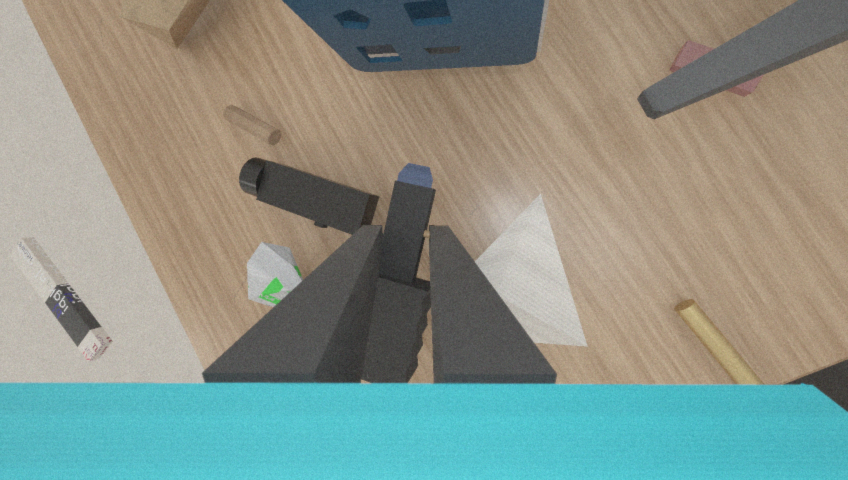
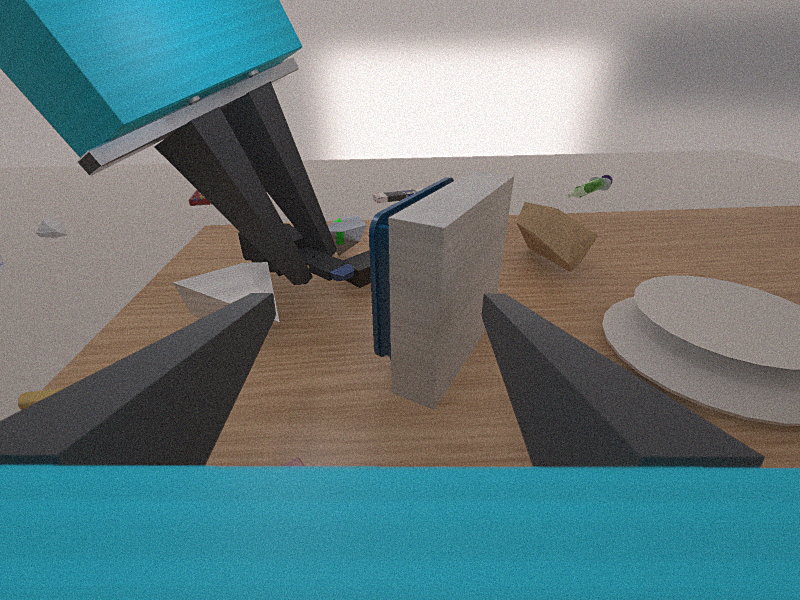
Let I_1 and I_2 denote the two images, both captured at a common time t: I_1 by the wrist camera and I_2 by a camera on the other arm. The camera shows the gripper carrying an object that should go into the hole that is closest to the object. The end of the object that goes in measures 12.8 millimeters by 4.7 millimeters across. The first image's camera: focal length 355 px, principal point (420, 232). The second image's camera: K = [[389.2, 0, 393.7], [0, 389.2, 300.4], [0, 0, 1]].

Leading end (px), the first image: (419, 165)
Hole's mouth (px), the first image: (443, 50)
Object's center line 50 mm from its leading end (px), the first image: (390, 299)
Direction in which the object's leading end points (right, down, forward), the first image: [0.22, -0.97, -0.08]
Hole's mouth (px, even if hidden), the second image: (410, 296)
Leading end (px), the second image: (348, 275)
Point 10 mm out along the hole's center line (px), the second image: (391, 291)
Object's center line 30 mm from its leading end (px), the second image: (310, 259)
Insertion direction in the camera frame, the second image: [0.86, 0.25, -0.44]
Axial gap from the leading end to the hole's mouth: 38.8 mm
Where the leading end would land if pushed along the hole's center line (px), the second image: (417, 294)
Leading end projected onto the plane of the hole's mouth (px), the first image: (425, 54)
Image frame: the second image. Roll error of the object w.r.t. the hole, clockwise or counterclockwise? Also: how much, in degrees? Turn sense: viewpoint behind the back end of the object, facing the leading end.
0 deg
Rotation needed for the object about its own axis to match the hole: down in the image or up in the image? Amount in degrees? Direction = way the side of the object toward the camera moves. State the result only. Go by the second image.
0 deg
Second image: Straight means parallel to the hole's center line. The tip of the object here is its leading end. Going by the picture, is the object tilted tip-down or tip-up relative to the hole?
tip-down
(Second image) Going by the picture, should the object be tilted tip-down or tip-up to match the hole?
tip-up
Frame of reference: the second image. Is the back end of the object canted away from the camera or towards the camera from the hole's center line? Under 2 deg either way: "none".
Away
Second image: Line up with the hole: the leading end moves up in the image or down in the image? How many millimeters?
Down, 1.8 mm
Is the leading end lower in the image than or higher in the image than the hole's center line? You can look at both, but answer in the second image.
Higher
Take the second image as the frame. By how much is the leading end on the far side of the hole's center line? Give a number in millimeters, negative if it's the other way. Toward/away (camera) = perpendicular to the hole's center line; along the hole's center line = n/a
+6.7
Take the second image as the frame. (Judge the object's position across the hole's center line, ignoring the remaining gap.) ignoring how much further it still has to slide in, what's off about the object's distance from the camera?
it's too far
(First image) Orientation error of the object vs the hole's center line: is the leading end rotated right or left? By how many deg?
Right, 10 deg
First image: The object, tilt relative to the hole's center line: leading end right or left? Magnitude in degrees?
Right, 10 deg
